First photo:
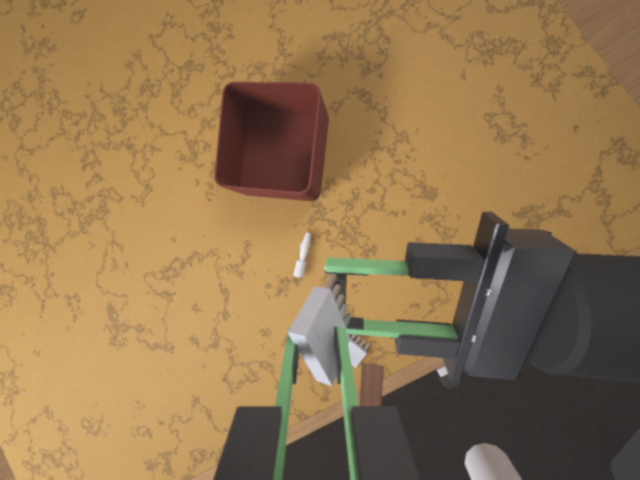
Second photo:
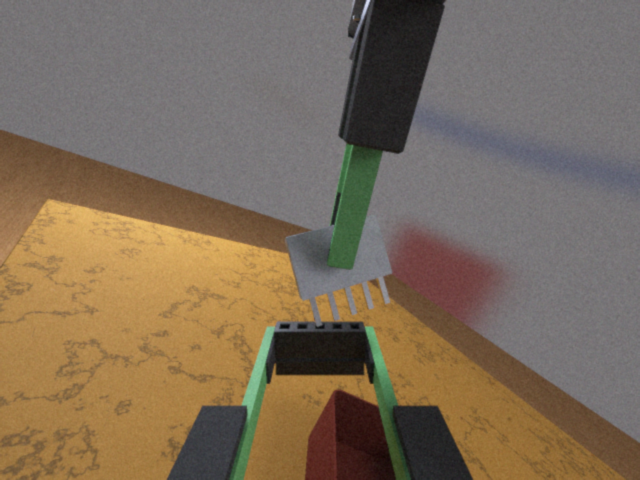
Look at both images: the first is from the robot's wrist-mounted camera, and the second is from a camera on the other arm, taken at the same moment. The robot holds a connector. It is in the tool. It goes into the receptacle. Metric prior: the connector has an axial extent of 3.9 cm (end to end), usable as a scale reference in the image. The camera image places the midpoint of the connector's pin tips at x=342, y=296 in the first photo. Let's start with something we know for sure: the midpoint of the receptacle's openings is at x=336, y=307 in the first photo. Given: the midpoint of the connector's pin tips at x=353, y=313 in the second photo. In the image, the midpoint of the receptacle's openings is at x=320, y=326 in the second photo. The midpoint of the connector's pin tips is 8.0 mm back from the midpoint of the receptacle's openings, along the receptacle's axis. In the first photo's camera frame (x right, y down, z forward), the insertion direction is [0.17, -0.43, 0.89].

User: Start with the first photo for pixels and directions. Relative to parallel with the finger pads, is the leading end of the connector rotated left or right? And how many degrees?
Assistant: Right, 24 degrees
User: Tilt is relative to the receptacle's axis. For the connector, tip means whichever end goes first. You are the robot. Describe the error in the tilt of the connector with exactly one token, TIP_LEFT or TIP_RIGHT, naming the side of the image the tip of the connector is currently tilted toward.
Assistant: TIP_RIGHT
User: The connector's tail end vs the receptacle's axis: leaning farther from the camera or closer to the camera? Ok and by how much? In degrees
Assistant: Farther, 17 degrees
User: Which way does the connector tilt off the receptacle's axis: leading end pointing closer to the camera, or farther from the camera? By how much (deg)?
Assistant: Closer, 17 degrees
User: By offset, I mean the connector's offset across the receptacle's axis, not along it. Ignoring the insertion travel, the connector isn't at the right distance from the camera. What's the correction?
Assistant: Move it farther from the camera.
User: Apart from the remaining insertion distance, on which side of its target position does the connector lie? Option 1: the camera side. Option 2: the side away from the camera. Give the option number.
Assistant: 1
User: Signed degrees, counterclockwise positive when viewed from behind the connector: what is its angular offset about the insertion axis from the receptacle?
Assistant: +13
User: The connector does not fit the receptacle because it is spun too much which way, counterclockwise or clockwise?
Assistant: counterclockwise
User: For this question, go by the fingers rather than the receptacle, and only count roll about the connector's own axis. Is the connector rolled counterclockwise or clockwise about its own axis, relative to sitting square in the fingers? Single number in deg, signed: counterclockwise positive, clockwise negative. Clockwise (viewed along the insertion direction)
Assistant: 19
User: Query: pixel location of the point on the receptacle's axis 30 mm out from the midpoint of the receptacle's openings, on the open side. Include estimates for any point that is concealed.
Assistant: x=330, y=345
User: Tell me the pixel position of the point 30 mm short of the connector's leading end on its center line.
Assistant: x=319, y=343
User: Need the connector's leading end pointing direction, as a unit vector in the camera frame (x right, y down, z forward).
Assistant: [0.41, -0.62, 0.67]
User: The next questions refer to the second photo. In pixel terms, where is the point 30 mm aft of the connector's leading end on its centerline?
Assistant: x=335, y=247
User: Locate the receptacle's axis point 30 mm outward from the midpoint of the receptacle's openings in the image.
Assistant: x=320, y=263
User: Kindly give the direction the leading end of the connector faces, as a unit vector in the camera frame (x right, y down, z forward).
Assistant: [0.26, 0.96, -0.05]
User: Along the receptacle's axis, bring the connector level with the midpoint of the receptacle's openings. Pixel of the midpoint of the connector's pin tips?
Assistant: x=353, y=330
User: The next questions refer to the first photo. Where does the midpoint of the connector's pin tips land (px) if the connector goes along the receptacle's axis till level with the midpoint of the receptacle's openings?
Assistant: x=343, y=287
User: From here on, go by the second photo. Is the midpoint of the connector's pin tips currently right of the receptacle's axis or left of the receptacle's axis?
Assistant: Right
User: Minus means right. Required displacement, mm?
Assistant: 15.0 mm
